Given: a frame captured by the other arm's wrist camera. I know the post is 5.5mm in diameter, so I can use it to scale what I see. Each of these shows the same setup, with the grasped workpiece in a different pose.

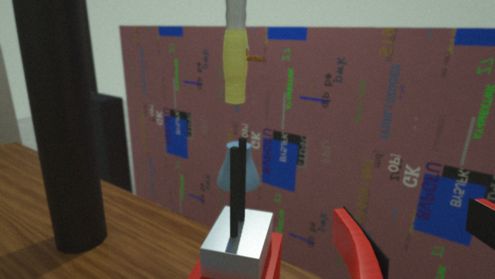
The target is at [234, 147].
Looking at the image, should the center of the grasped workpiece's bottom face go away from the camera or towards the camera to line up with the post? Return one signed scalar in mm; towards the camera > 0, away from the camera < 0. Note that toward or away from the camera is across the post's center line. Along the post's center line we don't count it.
0
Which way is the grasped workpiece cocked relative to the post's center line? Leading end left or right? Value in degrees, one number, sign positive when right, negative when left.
0.0
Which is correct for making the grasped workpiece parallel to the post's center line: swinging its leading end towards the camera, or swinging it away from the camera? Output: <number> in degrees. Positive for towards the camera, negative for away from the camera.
0.0
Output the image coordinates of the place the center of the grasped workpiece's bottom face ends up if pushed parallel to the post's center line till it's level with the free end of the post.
[234, 147]

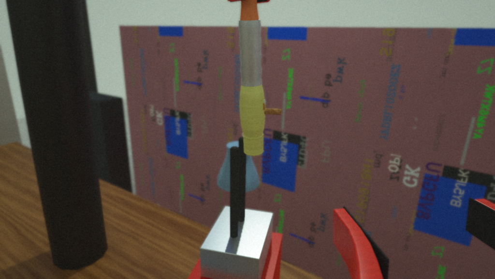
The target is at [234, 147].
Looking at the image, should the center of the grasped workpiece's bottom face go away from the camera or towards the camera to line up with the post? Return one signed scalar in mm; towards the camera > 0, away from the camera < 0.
-10
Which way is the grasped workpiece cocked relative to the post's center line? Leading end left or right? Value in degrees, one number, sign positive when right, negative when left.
3.4
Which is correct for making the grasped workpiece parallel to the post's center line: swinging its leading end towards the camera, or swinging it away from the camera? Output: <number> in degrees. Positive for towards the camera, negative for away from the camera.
6.0
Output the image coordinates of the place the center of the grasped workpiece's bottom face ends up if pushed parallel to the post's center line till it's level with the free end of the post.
[253, 153]

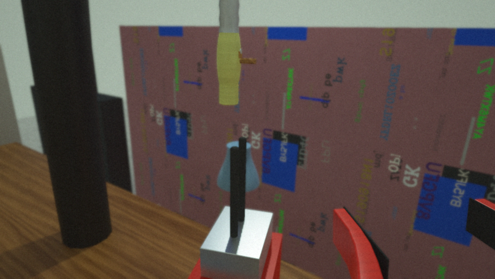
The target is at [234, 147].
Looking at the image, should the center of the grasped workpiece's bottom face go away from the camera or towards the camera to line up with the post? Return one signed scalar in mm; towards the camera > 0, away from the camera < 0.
4
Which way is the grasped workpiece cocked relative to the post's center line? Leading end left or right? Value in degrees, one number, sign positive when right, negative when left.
0.0
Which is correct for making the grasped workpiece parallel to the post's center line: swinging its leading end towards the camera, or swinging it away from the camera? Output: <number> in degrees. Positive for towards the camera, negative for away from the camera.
0.0
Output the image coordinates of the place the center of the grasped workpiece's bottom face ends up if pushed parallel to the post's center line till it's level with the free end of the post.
[228, 144]
